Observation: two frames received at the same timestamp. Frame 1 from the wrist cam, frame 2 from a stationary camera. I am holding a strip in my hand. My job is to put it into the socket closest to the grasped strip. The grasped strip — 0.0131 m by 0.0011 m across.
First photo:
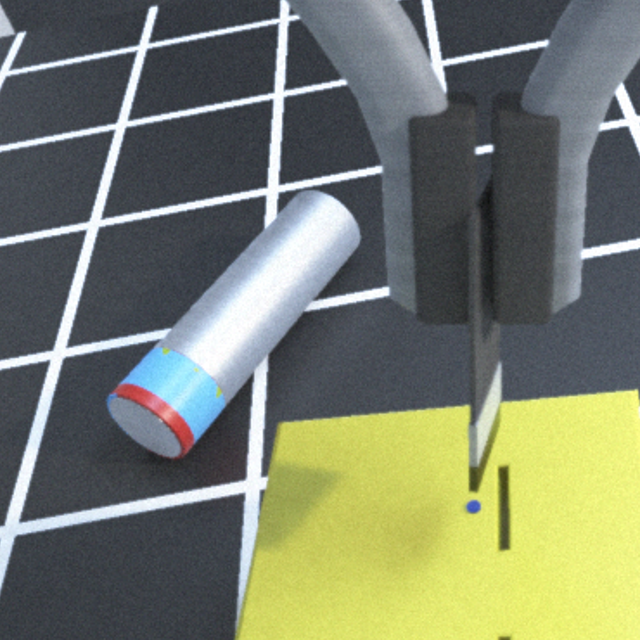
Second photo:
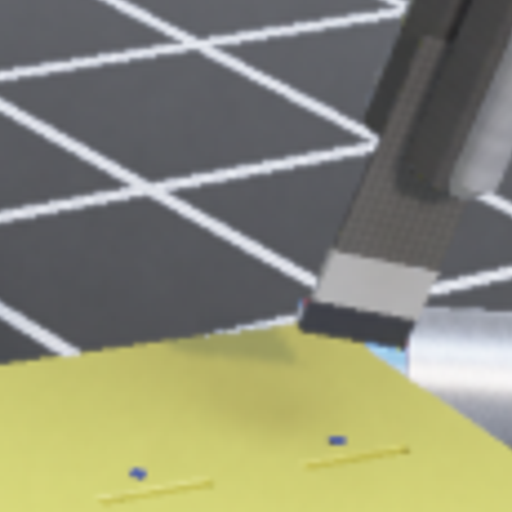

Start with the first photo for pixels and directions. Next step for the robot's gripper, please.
Swing the strip's tail end 10° left and 10° towards the camera, pivoting on its bottom. Turn it 11° counterclockwise, as seen from its tail end. Shift the strip 0.7 mm right and 2.7 mm away from the camera. Then slide it straight in.

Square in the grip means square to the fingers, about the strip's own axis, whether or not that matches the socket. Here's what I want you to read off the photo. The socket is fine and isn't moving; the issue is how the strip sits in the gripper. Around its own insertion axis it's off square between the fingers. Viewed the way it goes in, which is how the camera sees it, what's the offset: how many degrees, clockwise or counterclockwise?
13 degrees clockwise

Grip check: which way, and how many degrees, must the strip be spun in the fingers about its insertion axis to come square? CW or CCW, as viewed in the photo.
CCW 13°

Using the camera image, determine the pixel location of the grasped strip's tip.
[485, 456]

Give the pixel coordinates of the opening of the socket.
[502, 505]

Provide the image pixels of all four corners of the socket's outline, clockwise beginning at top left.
[496, 465], [508, 464], [509, 548], [496, 549]

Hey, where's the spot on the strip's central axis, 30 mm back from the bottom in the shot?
[485, 243]

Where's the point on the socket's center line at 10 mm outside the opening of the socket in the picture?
[492, 460]

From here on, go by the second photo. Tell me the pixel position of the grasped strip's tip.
[350, 339]

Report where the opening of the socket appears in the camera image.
[356, 456]

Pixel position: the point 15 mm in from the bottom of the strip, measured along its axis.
[402, 219]

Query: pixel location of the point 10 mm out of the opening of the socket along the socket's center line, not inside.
[368, 374]

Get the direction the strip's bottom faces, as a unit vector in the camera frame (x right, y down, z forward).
[-0.39, 0.85, 0.35]

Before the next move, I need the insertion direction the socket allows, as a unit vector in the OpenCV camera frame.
[-0.15, 0.91, 0.38]

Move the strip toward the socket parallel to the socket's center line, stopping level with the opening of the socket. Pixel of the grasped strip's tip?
[334, 459]

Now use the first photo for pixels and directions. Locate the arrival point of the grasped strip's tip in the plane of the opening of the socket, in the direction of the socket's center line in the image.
[501, 523]

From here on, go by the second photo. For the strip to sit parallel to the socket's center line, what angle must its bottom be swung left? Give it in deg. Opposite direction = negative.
-14

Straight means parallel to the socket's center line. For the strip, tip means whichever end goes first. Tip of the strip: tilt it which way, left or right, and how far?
14° to the right
